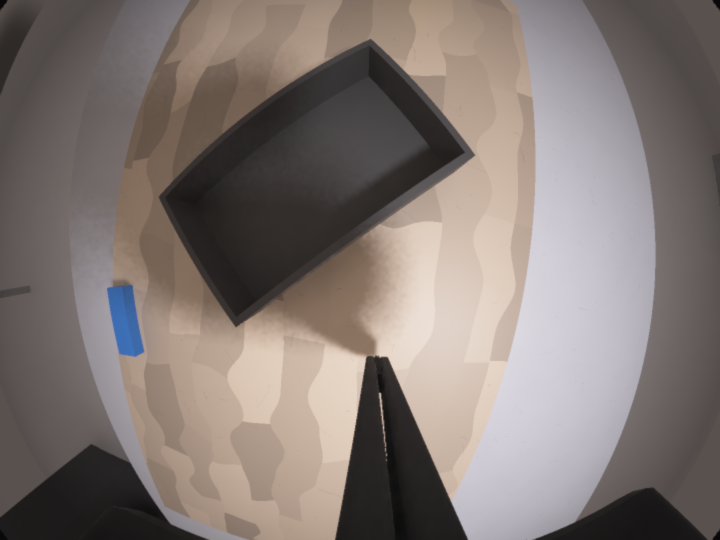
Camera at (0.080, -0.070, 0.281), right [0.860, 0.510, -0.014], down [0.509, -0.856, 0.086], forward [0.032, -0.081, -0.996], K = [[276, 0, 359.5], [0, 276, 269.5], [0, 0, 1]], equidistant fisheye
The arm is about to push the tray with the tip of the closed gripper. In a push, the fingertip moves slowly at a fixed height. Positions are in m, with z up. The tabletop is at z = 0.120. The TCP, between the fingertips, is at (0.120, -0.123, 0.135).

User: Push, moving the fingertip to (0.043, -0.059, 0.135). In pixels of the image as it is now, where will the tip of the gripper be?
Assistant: (315, 194)

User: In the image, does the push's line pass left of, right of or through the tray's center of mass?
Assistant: Through it

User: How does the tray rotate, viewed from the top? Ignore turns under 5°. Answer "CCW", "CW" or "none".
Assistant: none

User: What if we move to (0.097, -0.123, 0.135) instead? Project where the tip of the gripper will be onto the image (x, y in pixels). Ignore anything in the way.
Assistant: (341, 344)

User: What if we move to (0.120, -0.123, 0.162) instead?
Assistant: (379, 386)
